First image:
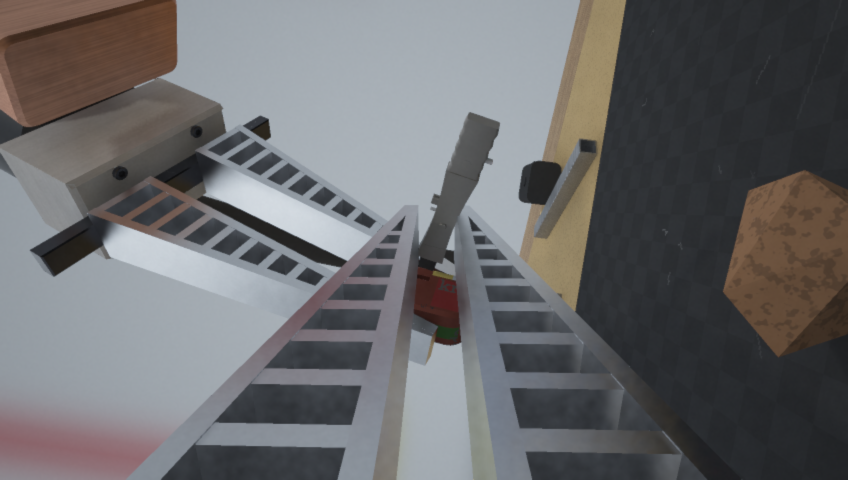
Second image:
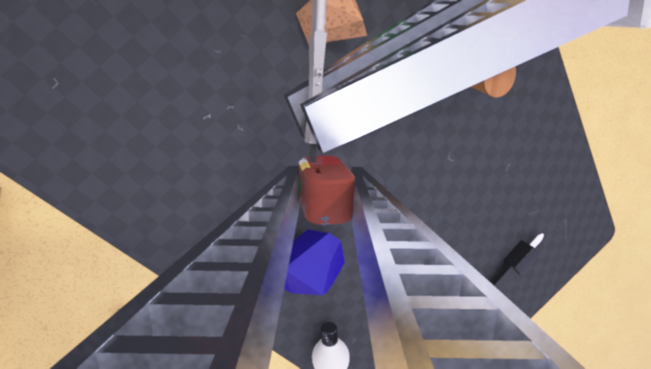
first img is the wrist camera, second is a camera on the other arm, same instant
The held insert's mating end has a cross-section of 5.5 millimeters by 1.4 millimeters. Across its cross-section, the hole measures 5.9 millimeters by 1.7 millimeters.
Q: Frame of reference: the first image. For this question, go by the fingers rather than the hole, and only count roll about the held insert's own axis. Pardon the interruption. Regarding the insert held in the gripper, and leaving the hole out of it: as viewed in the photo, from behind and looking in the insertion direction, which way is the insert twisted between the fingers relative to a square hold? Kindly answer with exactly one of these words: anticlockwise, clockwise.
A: clockwise
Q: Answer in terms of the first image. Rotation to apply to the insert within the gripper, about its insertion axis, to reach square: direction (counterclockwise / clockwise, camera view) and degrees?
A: counterclockwise, 12°
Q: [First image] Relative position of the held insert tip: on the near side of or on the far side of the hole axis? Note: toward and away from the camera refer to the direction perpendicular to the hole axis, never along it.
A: Far side
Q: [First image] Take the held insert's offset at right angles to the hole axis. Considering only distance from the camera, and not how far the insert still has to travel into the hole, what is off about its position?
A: It is too far from the camera
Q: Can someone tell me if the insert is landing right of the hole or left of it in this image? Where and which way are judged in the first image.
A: It's landing right of it.
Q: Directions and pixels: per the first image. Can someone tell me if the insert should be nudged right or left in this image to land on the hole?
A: It should be nudged left.
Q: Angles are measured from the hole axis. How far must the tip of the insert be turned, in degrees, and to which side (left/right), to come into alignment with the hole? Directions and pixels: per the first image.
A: 10 degrees, right
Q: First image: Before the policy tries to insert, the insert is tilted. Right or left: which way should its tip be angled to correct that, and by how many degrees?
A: Right, 10 degrees
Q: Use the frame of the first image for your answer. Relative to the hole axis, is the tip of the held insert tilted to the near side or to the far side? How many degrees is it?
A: Far side, 6 degrees
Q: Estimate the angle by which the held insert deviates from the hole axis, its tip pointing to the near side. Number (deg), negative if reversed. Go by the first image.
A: -6
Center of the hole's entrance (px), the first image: [421, 276]
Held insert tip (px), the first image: [425, 267]
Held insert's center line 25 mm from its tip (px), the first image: [445, 216]
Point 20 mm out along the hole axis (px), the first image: [424, 231]
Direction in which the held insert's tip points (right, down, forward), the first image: [-0.22, 0.62, 0.76]
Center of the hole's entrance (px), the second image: [317, 170]
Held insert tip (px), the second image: [311, 161]
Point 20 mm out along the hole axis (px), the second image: [318, 113]
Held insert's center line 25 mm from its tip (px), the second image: [315, 88]
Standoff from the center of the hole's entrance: 0.3 cm
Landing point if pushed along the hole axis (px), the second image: [311, 169]
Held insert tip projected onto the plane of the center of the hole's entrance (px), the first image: [425, 273]
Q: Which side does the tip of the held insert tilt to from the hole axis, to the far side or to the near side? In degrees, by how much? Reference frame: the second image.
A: Near side, 12 degrees
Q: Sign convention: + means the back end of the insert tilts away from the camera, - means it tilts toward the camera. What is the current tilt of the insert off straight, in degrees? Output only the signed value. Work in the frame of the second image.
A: +12
